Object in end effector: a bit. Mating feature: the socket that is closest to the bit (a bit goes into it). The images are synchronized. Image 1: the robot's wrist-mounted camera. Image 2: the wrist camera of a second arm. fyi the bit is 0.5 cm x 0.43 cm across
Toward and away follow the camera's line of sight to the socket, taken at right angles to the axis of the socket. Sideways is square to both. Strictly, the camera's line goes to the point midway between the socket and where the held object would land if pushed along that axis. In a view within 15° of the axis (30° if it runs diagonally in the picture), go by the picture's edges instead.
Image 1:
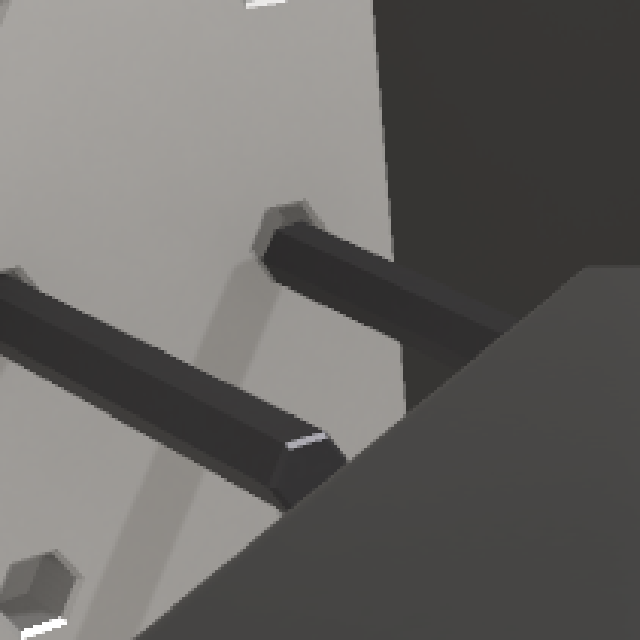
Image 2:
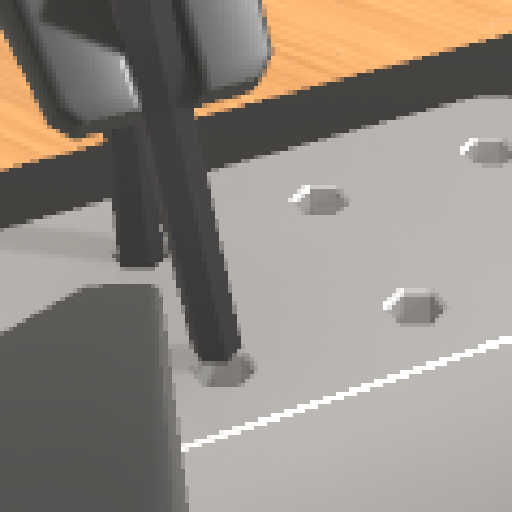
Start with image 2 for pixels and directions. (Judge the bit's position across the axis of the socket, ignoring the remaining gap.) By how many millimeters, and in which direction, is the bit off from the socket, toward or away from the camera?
1.1 mm away from the camera

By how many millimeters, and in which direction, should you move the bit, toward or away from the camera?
1.1 mm toward the camera

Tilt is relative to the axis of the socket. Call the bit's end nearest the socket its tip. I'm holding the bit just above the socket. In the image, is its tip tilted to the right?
Yes

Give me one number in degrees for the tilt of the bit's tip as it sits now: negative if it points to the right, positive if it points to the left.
-5°

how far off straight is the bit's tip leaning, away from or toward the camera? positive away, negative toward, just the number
+11°

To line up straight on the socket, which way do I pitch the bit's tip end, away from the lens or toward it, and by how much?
Toward the lens, 11°
